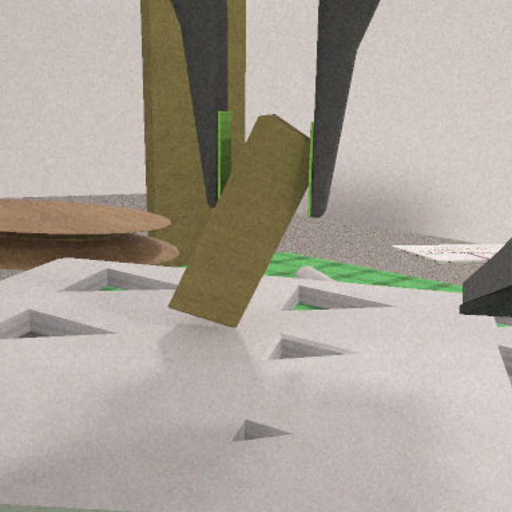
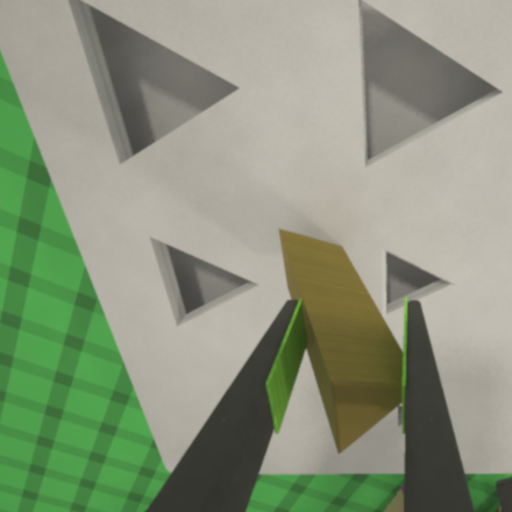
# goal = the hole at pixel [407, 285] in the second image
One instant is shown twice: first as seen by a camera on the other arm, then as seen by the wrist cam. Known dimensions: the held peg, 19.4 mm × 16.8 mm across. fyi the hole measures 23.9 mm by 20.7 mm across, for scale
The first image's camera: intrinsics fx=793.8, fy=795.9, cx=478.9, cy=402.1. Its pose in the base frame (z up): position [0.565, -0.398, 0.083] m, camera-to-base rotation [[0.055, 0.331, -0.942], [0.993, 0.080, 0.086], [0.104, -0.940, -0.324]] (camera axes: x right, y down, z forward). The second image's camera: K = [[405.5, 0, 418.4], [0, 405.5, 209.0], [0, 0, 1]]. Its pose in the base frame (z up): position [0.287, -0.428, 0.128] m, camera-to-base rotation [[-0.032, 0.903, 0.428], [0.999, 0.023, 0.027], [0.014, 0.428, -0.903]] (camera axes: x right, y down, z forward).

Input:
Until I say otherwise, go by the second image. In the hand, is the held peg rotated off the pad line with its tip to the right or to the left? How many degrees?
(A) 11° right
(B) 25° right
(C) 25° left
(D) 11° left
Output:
C
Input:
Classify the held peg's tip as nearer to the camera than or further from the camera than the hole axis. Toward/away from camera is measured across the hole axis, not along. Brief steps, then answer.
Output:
The second image: tip at (303, 253), hole at (407, 285)
The first image: tip at (197, 309), hole at (300, 348)
Let g be the gap along the axis, d the offset away from the second image's camera, and s the offset to the right in the second image
s ≈ -32.2 mm
In the second image it looks -8.7 mm out along the axis: 0.59 g + 0.79 d + 0.17 s = -8.7
In the first image it looks 9.2 mm out along the axis: 0.96 g - 0.26 d - 0.1 s = 9.2
Solving: g = 4.3 mm, d = -7.3 mm
=> nearer
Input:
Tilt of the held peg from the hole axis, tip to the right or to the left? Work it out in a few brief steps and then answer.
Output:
Tip at (303, 253)
50 mm back along its center line: (358, 389)
If it were straight, that would be at (232, 405)
The difference has a component of 117.9 px to the right
At about 5.68 px/mm, that's 117.9 / 5.68 = 20.8 mm
Its rear end leans asin(20.8 / 50) = 25° that way, so its tip points to the left
=> left
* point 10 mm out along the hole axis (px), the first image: (302, 310)
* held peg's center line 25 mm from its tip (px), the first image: (236, 228)
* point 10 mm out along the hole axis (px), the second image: (407, 306)
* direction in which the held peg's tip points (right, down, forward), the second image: [-0.43, -0.42, 0.80]
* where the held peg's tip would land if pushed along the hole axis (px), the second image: (306, 245)
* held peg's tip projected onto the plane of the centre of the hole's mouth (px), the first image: (197, 325)
